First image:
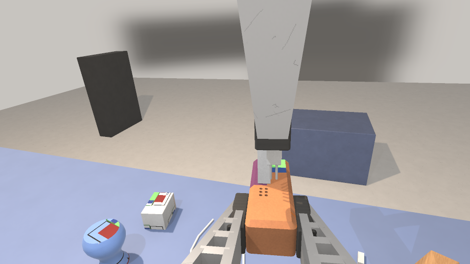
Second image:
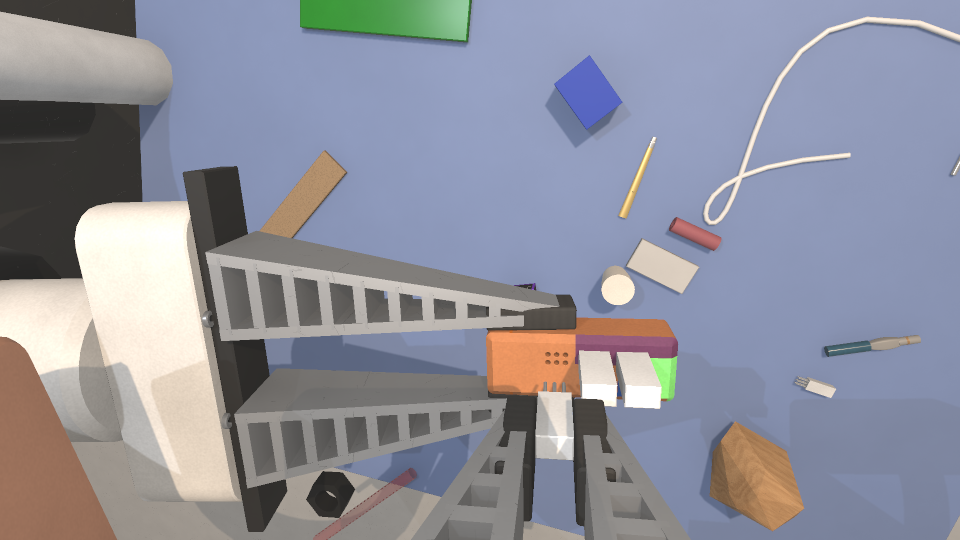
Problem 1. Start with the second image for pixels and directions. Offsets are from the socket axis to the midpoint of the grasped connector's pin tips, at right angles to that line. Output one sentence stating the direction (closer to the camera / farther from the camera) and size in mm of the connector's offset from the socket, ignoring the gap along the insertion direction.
The connector is 4.4 mm farther from the camera.
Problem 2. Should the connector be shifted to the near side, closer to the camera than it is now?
Yes
